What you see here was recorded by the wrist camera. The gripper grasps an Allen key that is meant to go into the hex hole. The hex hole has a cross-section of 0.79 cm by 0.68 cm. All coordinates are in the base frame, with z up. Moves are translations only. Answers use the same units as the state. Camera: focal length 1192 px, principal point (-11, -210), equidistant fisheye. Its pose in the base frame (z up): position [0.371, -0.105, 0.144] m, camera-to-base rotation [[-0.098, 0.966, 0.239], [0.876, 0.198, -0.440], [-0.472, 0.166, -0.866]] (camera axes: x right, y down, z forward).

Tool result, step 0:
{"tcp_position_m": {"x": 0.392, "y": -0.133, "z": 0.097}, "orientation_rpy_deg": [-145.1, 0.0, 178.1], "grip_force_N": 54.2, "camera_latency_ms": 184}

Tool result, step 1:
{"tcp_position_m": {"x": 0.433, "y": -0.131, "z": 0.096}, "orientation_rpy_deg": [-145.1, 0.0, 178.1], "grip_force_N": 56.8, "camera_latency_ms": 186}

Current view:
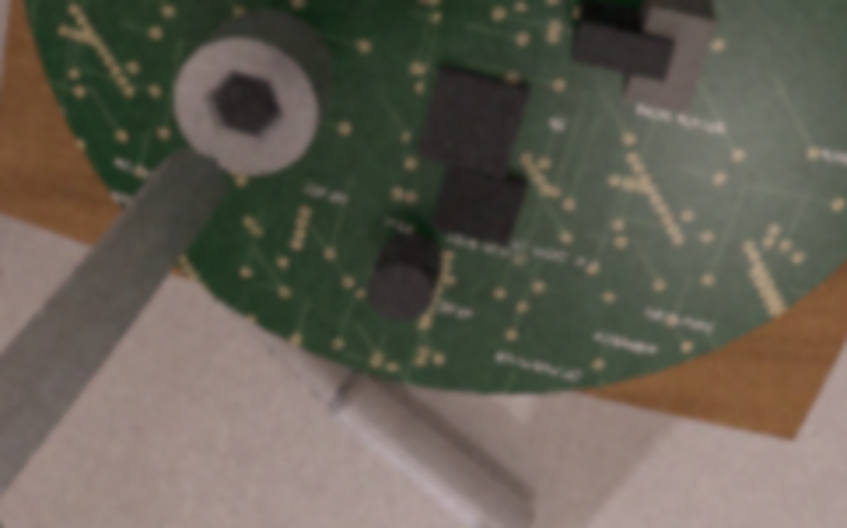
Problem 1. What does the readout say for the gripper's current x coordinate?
0.433 m
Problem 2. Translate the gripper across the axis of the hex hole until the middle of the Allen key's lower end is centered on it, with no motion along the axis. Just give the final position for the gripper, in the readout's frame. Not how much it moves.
{"x": 0.433, "y": -0.131, "z": 0.096}
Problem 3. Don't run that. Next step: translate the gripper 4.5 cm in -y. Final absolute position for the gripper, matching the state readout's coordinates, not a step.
{"x": 0.433, "y": -0.176, "z": 0.096}
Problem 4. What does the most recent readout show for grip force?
56.8 N
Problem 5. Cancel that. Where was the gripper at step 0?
{"x": 0.392, "y": -0.133, "z": 0.097}
